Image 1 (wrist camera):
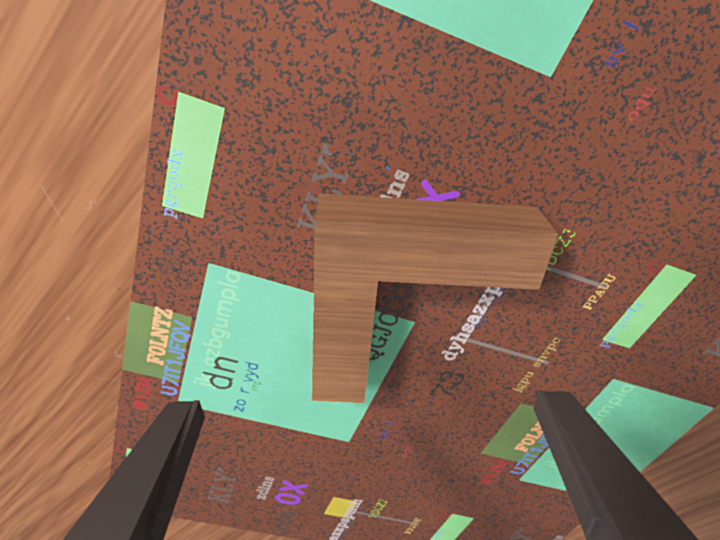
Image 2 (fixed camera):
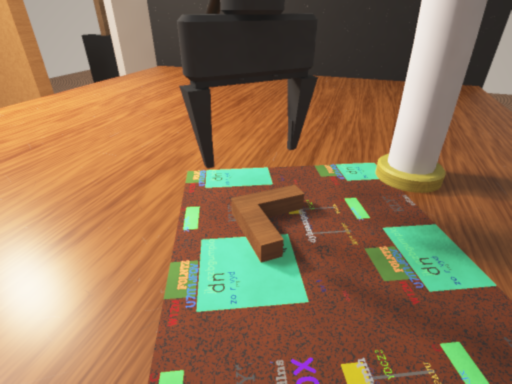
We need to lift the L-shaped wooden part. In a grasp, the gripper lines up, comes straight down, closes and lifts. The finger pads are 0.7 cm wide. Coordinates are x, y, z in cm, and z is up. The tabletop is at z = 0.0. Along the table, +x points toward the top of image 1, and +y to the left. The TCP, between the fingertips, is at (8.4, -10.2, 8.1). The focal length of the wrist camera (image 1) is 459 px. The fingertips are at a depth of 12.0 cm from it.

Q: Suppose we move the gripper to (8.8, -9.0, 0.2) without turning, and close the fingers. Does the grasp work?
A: No.

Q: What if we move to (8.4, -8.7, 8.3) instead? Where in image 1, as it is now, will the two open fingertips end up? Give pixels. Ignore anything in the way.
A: (141, 414) and (477, 405)

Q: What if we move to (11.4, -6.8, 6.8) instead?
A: (56, 286) and (403, 276)
